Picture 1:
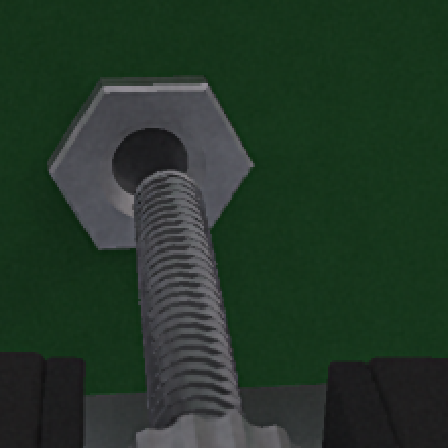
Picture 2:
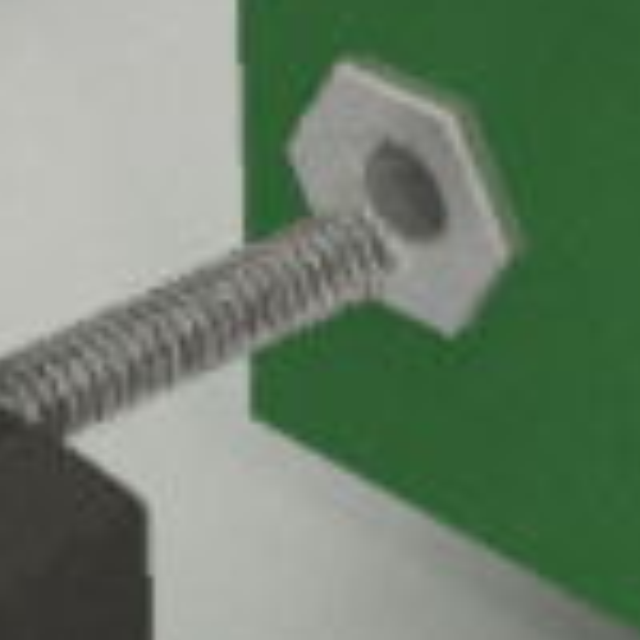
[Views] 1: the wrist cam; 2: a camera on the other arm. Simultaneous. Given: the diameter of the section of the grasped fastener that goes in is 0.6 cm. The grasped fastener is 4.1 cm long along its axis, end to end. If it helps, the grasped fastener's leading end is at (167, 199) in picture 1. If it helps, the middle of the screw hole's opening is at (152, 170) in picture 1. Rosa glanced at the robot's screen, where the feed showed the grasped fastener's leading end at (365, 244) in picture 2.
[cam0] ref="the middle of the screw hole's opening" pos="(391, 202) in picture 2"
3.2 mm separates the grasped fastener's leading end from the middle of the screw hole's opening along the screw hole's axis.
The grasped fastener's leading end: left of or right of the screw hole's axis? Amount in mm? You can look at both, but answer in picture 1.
right, 0.5 mm
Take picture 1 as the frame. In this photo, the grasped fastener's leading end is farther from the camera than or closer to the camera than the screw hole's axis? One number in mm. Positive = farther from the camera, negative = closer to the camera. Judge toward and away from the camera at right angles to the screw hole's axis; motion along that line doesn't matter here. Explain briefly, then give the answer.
Picture 1: tip at (167, 199), screw hole at (152, 170)
Picture 2: tip at (365, 244), screw hole at (391, 202)
Let g be the gap along the axis, d the offset away from picture 1's camera, and s the offset to the right in picture 1
s ≈ 0.5 mm
In picture 1 it looks 2.7 mm out along the axis: 0.48 g + 0.88 d = 2.7
In picture 2 it looks 2.6 mm out along the axis: 0.79 g + 0.26 d - 0.56 s = 2.6
Solving: g = 3.2 mm, d = 1.3 mm
So: +1.3
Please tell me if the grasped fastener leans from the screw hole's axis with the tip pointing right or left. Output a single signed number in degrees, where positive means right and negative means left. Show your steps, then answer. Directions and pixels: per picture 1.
Tip at (167, 199)
20 mm back along its center line: (186, 341)
If it were straight, that would be at (214, 346)
The difference has a component of 25.3 px left
At about 14.8 px/mm, that's 25.3 / 14.8 = 1.7 mm
Its tail end leans asin(1.7 / 20) = 5° that way, so its tip points right
So: +5
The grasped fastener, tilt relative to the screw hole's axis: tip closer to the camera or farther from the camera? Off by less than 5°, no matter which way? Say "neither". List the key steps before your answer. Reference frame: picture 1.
Tip at (167, 199)
20 mm back along its center line: (186, 341)
If it were straight, that would be at (214, 346)
The difference has a component of 11.8 px closer to the camera
At about 12.57 px/mm, that's 11.8 / 12.57 = 0.9 mm
Its tail end leans asin(0.9 / 20) = 3° that way, so its tip points farther from the camera
So: neither
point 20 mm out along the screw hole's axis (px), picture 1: (193, 304)
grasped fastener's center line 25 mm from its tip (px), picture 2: (23, 403)
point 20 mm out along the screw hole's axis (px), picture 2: (148, 342)
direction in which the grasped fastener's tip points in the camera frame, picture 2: [0.71, -0.34, 0.62]
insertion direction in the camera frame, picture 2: [0.64, -0.39, 0.66]
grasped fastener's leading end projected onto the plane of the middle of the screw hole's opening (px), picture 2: (402, 223)
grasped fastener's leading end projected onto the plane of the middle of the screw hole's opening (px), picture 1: (162, 181)
